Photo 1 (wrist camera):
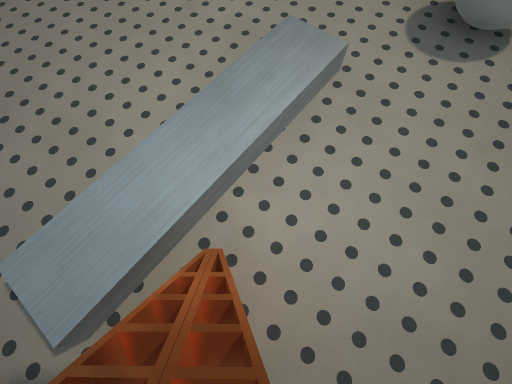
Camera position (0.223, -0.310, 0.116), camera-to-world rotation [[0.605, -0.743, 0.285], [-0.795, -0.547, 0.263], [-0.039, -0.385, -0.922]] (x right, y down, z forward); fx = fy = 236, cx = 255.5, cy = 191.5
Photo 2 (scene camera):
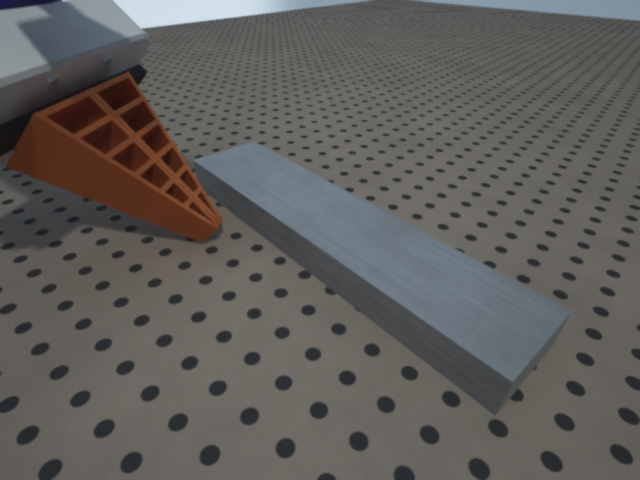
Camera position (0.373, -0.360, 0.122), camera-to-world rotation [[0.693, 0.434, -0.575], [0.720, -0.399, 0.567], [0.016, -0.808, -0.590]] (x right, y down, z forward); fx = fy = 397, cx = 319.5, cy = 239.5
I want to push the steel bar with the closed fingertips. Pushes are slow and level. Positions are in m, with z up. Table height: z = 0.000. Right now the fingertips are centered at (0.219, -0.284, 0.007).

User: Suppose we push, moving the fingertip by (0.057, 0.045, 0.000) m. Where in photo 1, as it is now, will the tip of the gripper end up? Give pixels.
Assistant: (220, 128)

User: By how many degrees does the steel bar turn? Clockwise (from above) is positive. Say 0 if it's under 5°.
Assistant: 0
